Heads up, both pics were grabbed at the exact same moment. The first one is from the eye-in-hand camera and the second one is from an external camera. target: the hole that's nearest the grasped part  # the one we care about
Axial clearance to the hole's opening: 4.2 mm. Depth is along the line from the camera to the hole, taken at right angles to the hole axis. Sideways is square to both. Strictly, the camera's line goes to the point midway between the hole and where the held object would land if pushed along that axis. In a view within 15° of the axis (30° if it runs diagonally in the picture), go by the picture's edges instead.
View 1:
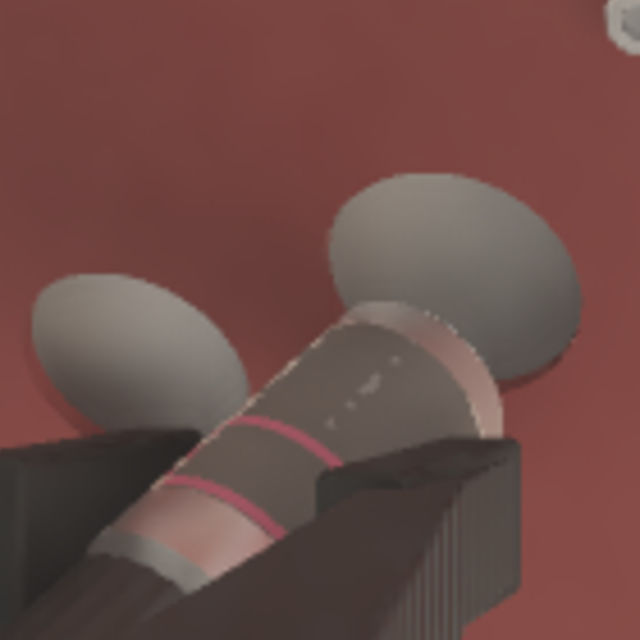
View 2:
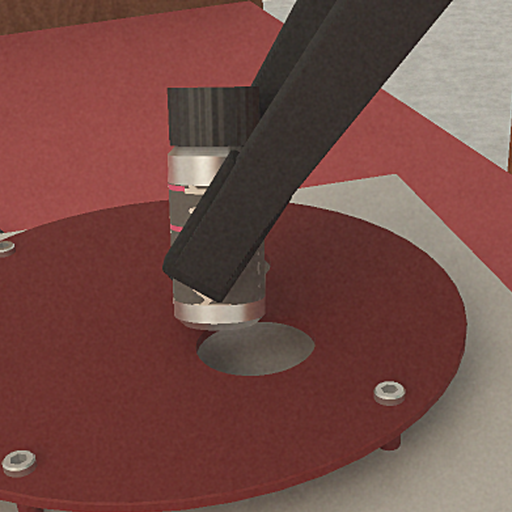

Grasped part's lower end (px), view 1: (426, 376)
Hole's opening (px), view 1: (450, 289)
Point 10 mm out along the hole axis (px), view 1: (423, 347)
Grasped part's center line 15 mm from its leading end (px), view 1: (341, 463)
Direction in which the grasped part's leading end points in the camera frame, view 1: [0.47, -0.51, 0.72]
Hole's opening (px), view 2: (255, 343)
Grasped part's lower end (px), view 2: (220, 321)
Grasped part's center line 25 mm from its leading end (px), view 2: (216, 213)
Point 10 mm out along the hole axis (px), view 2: (252, 305)
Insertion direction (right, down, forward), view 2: [0.06, 0.83, 0.56]
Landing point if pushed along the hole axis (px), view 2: (221, 337)
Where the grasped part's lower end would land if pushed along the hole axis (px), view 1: (437, 352)
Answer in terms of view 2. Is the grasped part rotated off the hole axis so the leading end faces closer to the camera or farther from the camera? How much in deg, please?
17° closer
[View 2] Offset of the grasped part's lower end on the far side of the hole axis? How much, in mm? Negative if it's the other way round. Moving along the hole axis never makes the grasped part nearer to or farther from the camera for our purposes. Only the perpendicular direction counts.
4
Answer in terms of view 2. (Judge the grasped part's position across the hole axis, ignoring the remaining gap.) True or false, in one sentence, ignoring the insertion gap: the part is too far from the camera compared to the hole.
True, it is too far from the camera.
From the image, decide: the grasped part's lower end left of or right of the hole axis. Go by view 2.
Left
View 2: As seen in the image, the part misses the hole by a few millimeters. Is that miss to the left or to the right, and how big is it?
To the left, 8 mm
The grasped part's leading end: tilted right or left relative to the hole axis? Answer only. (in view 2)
Left
